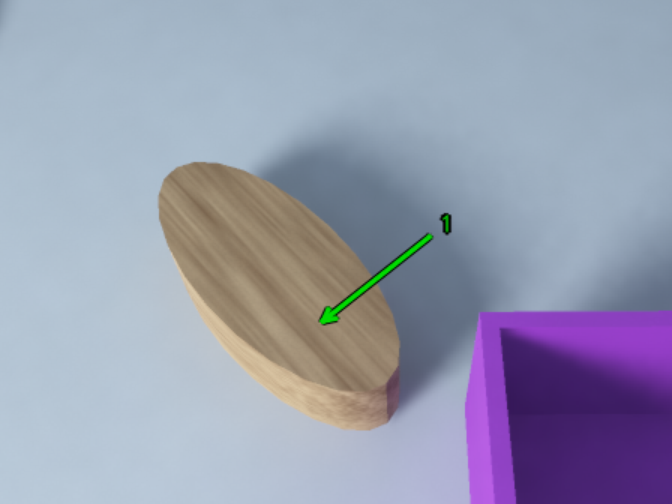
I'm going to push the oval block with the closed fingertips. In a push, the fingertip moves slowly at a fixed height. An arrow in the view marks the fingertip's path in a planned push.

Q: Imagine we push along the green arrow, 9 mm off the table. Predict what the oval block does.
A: It slides, and turns clockwise by about 30° (seen from above).
